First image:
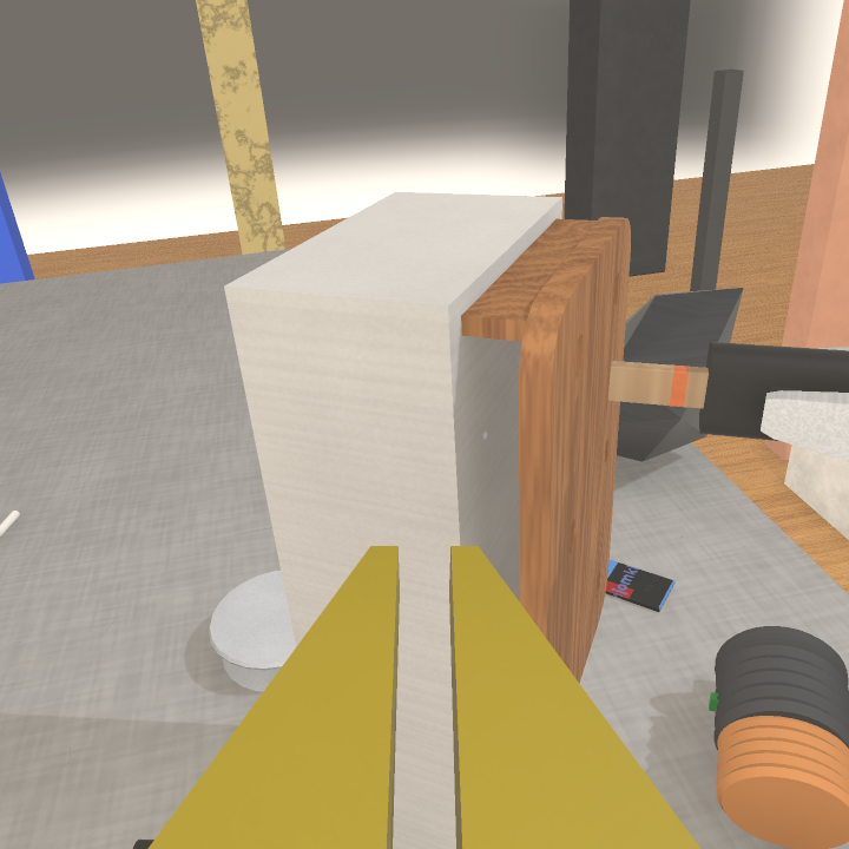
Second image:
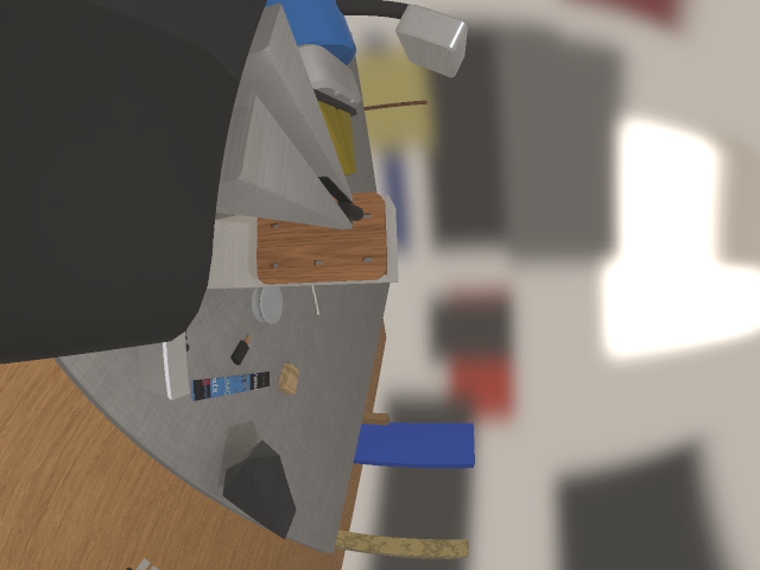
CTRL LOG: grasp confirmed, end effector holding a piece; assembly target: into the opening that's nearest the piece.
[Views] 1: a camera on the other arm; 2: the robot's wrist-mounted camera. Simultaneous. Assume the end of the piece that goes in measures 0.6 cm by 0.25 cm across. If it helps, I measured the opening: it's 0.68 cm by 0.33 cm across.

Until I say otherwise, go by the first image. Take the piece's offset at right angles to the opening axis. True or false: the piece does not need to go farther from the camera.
True
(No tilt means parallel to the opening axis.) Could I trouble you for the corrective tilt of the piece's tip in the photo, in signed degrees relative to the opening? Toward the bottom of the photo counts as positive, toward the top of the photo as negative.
-2°
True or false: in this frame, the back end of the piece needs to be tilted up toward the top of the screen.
False
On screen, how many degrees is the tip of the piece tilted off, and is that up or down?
2°, down
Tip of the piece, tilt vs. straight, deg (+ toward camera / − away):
8°
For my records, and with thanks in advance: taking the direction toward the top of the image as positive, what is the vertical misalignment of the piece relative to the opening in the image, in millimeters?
-3.2 mm
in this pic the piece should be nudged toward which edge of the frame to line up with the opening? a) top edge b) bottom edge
a
